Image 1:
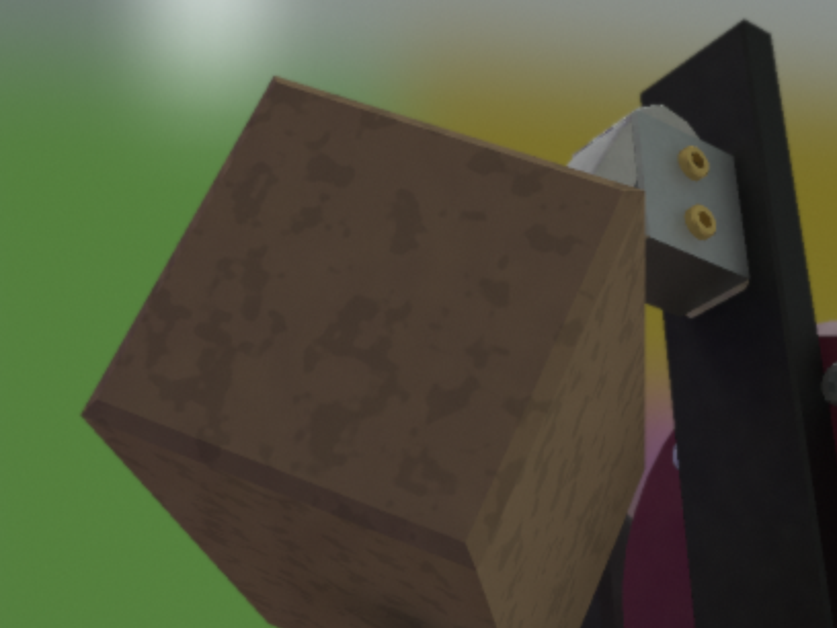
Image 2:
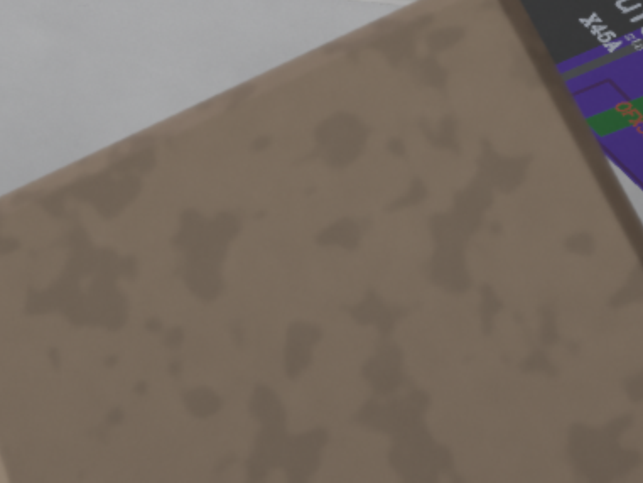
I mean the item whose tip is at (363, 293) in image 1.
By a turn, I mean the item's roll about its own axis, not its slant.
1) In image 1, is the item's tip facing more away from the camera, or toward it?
Toward

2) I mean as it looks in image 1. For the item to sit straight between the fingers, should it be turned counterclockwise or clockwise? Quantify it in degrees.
Counterclockwise, 26°

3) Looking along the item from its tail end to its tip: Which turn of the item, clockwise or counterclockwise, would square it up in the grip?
Clockwise
